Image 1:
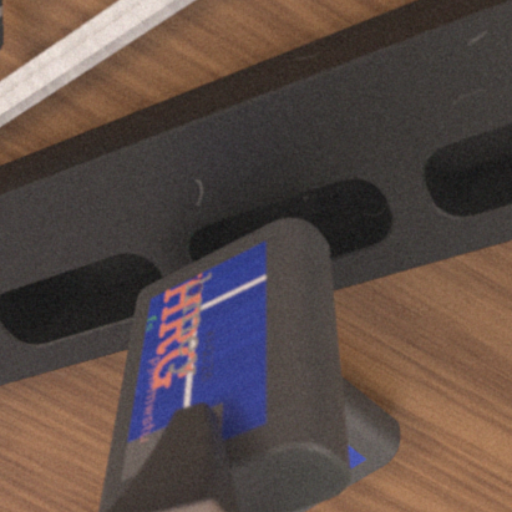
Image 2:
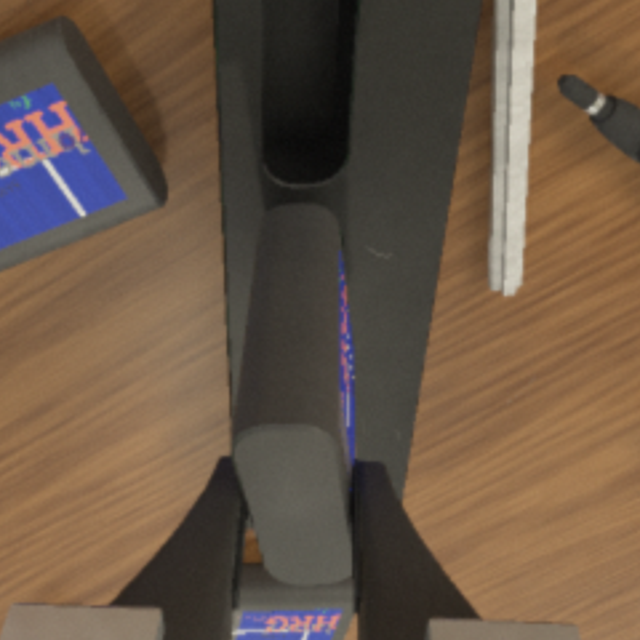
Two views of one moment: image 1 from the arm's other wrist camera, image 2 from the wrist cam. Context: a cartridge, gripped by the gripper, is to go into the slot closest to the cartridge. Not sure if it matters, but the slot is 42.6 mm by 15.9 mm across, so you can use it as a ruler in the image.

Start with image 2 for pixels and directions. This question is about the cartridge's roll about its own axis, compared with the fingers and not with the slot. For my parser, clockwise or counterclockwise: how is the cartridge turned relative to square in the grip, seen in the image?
counterclockwise
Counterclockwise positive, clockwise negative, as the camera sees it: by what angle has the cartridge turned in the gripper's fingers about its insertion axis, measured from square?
9°
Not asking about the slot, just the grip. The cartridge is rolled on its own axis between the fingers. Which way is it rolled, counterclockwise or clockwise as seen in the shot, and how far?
Counterclockwise, 9°
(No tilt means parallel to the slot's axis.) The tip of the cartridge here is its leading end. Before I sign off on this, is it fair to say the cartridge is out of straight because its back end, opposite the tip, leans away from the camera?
Yes
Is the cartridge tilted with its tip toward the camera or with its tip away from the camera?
It's tilted 2° with its tip toward the camera.
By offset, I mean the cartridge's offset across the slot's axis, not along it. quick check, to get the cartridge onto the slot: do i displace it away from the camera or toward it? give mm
away from the camera, 11 mm
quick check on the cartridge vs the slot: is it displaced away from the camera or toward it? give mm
toward the camera, 11 mm
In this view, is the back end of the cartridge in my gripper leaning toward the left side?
Yes
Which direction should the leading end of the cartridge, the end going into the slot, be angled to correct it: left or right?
left
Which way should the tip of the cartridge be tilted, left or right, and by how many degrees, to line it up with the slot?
Left, 9 degrees
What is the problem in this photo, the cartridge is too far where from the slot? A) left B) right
B
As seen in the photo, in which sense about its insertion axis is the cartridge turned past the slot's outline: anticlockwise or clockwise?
anticlockwise
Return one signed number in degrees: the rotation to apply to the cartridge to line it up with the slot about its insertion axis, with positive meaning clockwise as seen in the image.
9
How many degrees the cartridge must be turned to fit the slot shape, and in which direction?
9° clockwise
